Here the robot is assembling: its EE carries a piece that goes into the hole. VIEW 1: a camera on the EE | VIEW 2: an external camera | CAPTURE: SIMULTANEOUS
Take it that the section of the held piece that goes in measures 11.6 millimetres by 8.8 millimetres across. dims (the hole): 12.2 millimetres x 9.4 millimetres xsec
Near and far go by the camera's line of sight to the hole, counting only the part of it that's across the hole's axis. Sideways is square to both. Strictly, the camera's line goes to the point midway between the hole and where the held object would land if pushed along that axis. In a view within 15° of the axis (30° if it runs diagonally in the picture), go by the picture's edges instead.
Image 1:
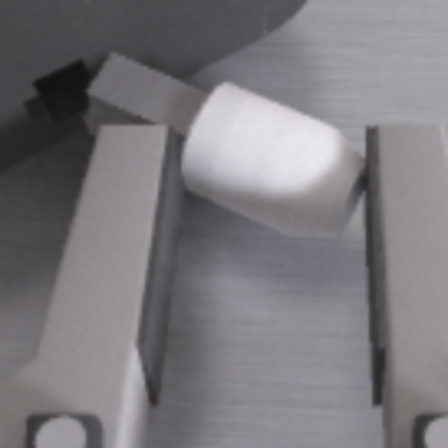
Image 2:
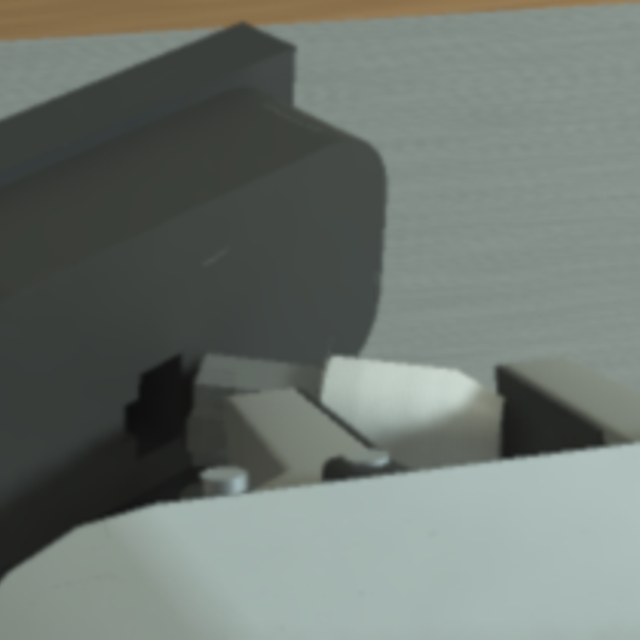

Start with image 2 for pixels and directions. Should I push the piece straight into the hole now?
Not yet. Swing the piece's tail end 23° toward the bottom of the picture and 26° toward the viewer, pivoting on its tip. Shift the piece 2 mm toward the bottom of the picture and 4 mm toward the viewer. Then push it straight in.
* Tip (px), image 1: (107,92)
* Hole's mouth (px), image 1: (67,91)
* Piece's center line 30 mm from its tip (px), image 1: (308,180)
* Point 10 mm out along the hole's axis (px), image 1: (100,151)
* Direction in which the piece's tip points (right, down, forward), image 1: [-0.90, -0.39, 0.19]
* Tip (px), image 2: (197,409)
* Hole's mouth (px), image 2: (159,406)
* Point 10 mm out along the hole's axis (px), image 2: (218,441)
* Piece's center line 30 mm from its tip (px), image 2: (445,439)
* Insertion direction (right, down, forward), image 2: [-0.73, -0.30, 0.61]
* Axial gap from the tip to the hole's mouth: 2 mm
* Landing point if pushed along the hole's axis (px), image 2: (186,402)
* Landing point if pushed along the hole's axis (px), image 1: (100,81)
